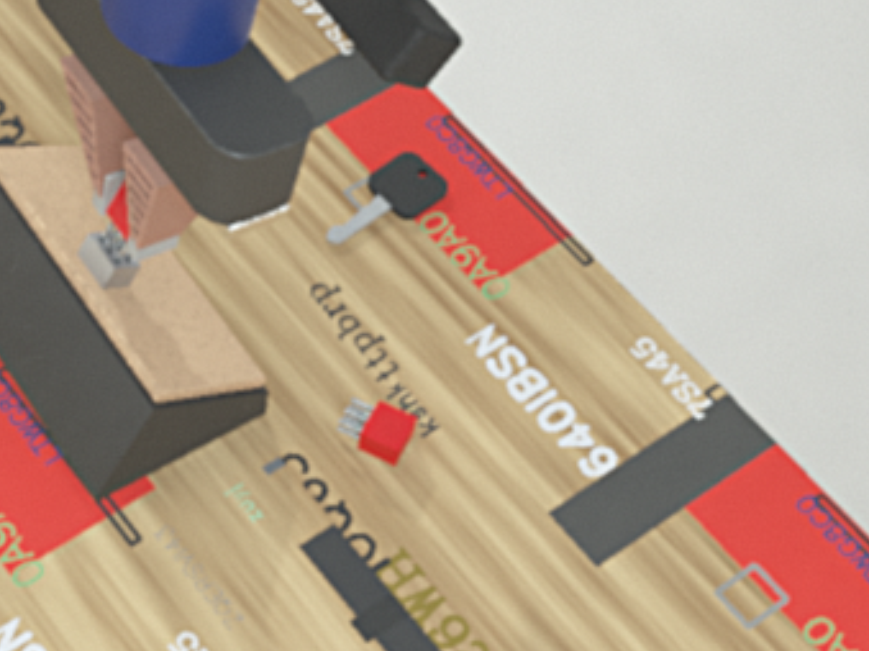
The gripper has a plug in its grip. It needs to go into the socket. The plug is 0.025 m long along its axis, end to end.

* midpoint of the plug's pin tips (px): [117, 246]
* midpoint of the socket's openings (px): [115, 249]
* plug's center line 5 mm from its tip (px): [123, 236]
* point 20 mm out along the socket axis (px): [140, 208]
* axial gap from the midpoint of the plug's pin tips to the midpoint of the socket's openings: 1.4 mm
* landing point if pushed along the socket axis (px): [115, 249]
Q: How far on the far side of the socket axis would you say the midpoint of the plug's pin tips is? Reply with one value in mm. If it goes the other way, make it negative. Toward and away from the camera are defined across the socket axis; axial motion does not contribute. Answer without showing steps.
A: 0.1
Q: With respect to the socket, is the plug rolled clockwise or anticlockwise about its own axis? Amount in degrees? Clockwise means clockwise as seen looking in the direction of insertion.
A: Hard to tell from this view: probably between 10° clockwise and 22° anticlockwise. I'd look again from closer, or from another side.
